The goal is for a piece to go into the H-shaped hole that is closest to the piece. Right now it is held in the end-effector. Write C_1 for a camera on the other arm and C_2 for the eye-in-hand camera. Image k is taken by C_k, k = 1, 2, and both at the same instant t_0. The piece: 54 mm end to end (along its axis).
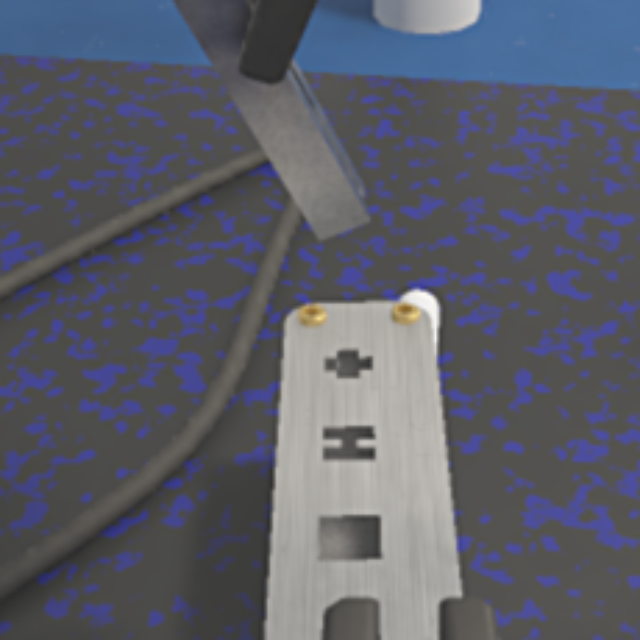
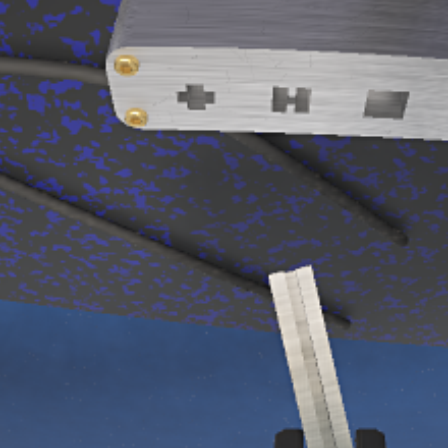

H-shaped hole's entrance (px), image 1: [349, 443]
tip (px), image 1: [342, 213]
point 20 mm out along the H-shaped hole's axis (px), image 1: [346, 352]
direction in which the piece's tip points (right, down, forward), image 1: [0.37, 0.66, 0.65]
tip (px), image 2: [289, 271]
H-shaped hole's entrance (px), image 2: [291, 100]
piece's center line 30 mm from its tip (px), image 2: [321, 411]
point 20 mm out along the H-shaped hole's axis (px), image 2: [290, 165]
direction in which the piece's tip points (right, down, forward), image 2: [-0.22, -0.96, 0.15]
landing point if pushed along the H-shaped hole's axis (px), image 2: [290, 100]
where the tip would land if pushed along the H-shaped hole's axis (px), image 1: [348, 442]
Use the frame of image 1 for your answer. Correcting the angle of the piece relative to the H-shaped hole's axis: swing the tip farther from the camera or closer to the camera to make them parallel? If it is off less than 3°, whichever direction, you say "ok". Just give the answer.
closer
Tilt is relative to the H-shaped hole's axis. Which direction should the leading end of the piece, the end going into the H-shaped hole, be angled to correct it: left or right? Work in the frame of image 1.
left
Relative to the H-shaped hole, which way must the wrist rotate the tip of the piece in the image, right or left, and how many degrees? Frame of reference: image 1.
Left, 21 degrees
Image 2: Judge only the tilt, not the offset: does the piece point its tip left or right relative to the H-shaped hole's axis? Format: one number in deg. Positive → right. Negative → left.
-13
